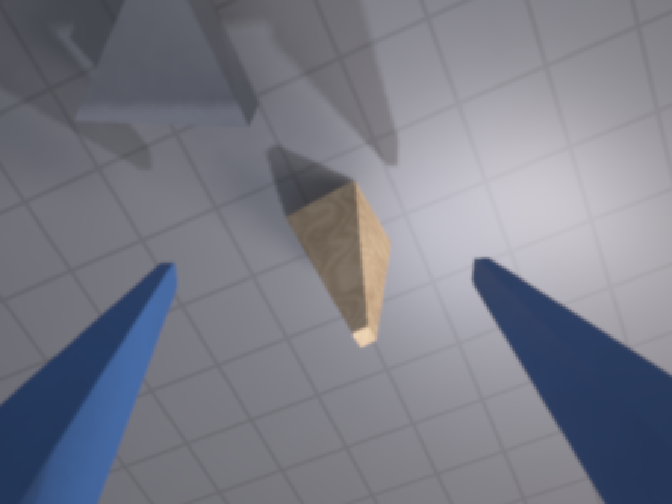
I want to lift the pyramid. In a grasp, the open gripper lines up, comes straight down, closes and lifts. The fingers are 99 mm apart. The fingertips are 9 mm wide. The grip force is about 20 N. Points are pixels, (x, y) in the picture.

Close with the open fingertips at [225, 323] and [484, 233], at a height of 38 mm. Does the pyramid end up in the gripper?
Yes.
